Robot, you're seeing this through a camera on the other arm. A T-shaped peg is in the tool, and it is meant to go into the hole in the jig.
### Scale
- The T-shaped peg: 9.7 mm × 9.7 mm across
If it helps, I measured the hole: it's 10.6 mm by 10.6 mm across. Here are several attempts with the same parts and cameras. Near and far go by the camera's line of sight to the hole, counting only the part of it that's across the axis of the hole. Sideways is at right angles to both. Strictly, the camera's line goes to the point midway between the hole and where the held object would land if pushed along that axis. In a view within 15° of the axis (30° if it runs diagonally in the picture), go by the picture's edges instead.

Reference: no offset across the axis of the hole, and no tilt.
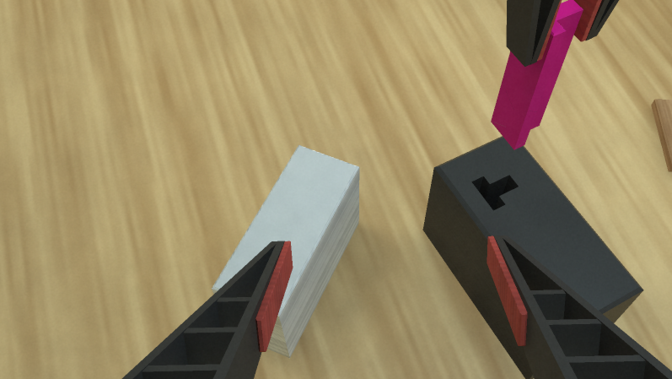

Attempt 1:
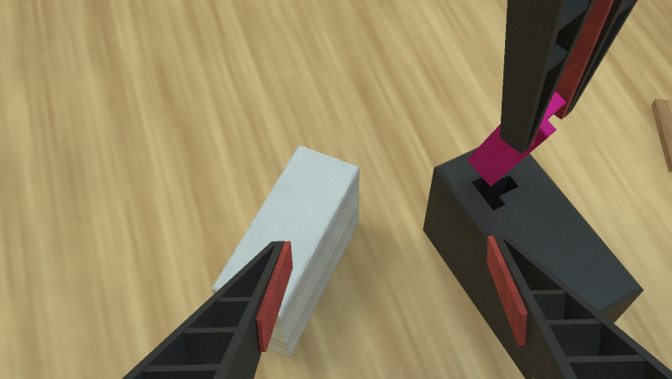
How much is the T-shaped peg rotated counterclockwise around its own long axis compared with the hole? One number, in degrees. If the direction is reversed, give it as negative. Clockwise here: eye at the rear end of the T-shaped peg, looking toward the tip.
14
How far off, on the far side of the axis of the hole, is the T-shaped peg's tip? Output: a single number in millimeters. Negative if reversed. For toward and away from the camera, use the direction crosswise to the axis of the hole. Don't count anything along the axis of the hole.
4.2
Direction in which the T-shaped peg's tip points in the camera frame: [-0.19, 0.23, 0.95]
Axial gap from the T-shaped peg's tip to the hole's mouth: 4.2 mm

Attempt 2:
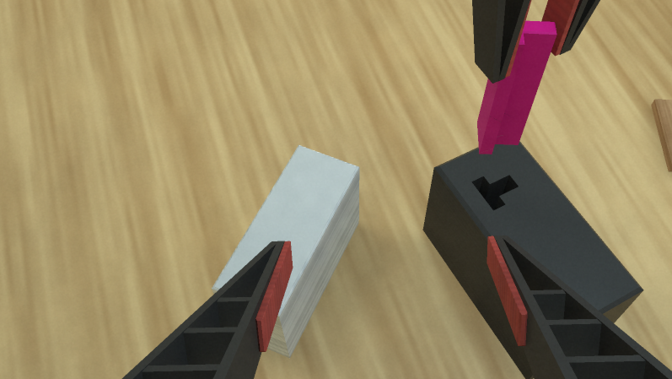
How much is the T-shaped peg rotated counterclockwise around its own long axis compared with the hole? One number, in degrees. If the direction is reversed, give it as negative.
-31
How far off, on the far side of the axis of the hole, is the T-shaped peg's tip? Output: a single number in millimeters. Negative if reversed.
-2.1
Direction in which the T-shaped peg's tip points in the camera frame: [-0.03, 0.49, 0.87]
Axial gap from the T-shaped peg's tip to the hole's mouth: 22.1 mm

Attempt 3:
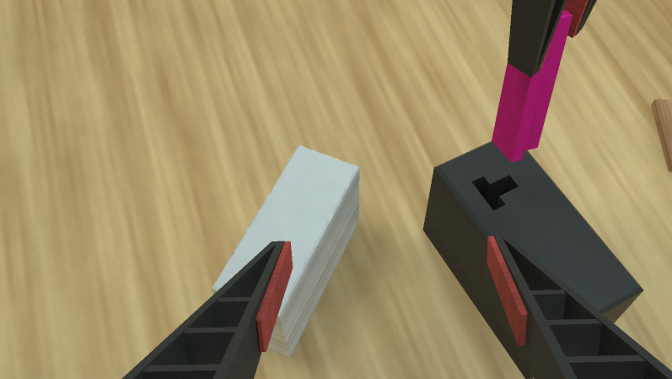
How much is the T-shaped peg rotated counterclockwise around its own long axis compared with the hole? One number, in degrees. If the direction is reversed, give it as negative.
-7
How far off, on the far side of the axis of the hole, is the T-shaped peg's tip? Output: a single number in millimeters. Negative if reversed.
1.6
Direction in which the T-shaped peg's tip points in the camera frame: [-0.04, 0.72, 0.70]
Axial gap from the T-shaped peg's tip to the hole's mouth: 16.4 mm

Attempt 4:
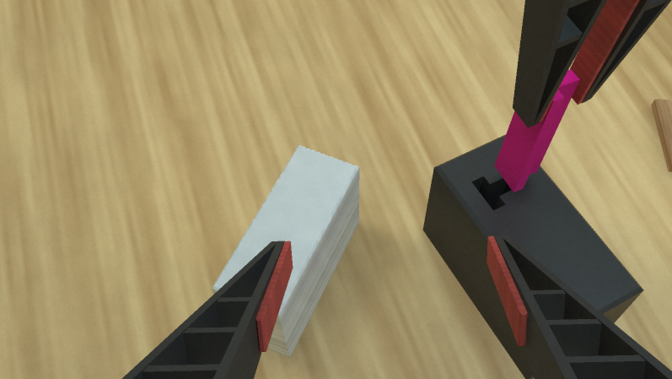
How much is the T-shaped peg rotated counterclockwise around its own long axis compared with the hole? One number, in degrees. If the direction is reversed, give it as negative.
-3
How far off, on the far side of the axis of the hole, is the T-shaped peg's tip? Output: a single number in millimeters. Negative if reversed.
4.7
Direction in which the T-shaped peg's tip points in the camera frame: [-0.07, 0.51, 0.85]
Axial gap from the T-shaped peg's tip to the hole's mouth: 2.8 mm

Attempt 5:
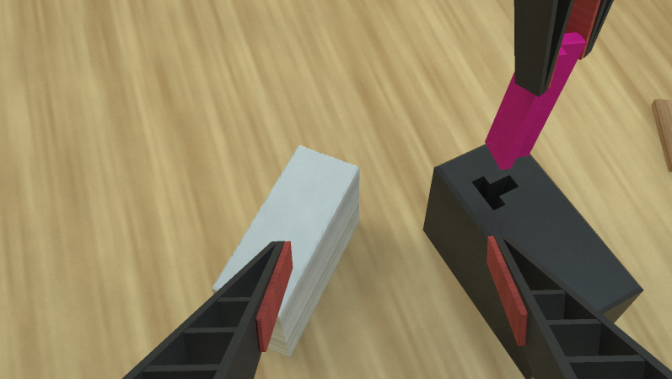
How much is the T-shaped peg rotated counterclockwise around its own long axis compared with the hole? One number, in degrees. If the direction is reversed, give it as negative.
-11
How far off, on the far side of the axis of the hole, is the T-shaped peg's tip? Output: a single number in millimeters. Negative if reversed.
0.3
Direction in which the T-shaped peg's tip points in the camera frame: [-0.17, 0.59, 0.79]
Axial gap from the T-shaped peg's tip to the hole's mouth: 15.0 mm

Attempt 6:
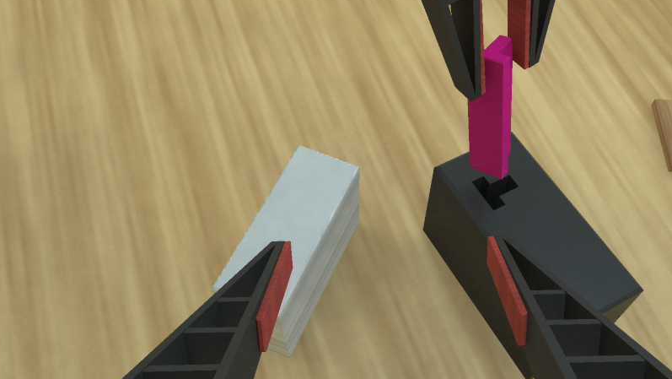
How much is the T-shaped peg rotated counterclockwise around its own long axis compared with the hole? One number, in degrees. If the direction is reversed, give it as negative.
23
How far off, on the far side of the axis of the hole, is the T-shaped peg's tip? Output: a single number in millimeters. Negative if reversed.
2.6
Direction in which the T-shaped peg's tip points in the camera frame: [0.13, 0.66, 0.74]
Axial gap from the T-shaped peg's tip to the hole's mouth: 6.9 mm

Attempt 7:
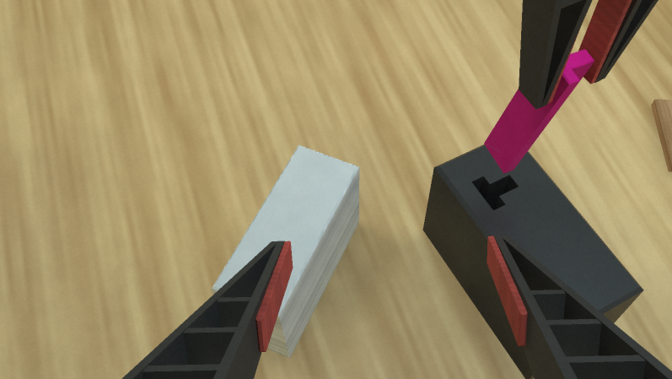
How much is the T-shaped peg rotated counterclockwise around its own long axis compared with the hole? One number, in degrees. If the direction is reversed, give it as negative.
0
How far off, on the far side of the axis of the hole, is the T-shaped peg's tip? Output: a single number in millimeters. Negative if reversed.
1.4
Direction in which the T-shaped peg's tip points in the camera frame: [-0.21, 0.44, 0.88]
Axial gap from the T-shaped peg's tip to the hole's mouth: 13.8 mm
